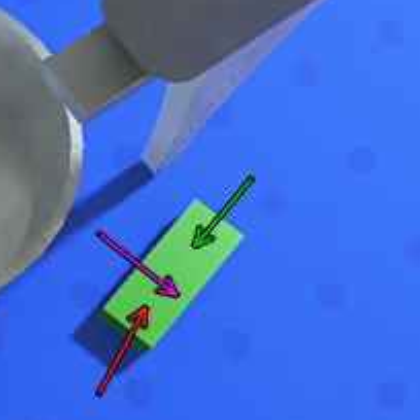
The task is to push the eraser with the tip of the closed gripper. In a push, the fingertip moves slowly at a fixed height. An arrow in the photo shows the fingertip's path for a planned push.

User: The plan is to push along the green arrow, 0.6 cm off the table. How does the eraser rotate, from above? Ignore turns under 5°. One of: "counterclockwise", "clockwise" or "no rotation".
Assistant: no rotation
